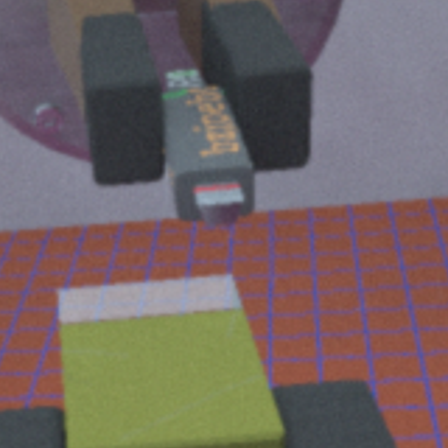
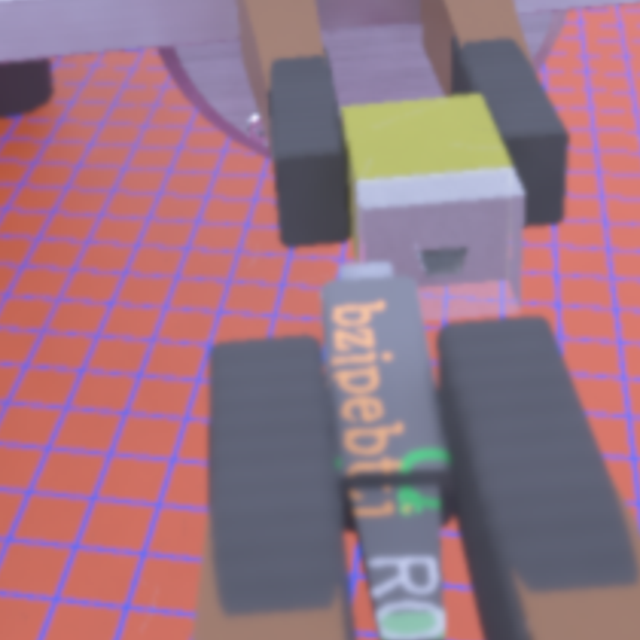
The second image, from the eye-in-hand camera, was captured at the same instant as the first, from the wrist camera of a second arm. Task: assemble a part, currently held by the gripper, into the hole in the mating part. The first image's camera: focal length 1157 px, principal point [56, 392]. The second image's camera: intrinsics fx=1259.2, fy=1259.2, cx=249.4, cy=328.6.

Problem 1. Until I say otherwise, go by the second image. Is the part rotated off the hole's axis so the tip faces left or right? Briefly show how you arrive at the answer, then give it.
Tip at [364, 274]
30 mm back along its center line: [396, 513]
If it were straight, that would be at [408, 509]
The difference has a component of 12.9 px left
At about 15.18 px/mm, that's 12.9 / 15.18 = 0.8 mm
Its rear end leans asin(0.8 / 30) = 2° that way, so its tip points right
=> Right

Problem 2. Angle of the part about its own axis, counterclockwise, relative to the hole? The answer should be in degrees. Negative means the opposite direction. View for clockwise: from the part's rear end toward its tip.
-1

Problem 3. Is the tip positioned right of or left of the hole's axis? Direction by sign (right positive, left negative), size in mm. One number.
-7.1

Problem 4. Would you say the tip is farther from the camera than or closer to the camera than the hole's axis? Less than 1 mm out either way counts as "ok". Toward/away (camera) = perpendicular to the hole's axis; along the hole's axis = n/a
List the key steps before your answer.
The second image: tip at [364, 274], hole at [443, 262]
The first image: tip at [221, 214], hole at [147, 346]
Let g be the gap along the axis, d the offset away from the second image's camera, and s the offset to the right in the second image
s ≈ -7.1 mm
In the second image it looks -0.8 mm out along the axis: 0.53 g + 0.85 d + 0.05 s = -0.8
In the first image it looks 11.2 mm out along the axis: 0.52 g - 0.81 d + 0.25 s = 11.2
Solving: g = 12.2 mm, d = -8.2 mm
=> Closer
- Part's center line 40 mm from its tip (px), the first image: [182, 81]
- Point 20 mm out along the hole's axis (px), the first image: [129, 248]
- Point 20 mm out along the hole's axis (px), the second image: [478, 384]
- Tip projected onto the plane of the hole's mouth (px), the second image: [352, 208]
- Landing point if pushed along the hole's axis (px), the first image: [241, 272]

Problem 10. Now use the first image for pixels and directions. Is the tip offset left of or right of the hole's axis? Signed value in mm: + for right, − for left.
9.6

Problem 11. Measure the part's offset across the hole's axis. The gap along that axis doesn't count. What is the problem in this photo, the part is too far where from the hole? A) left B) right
B
